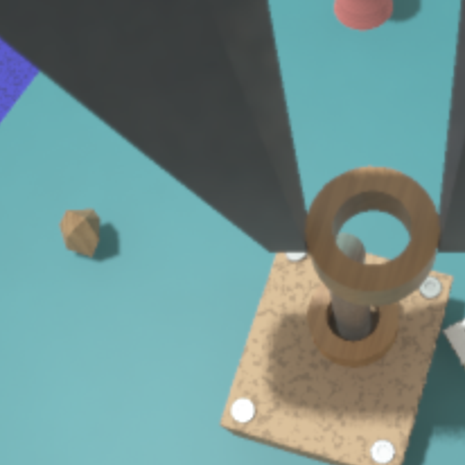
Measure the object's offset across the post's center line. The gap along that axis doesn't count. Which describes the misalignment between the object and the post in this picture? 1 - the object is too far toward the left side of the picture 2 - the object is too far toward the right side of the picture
2
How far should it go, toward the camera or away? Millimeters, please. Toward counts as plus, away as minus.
-4 mm
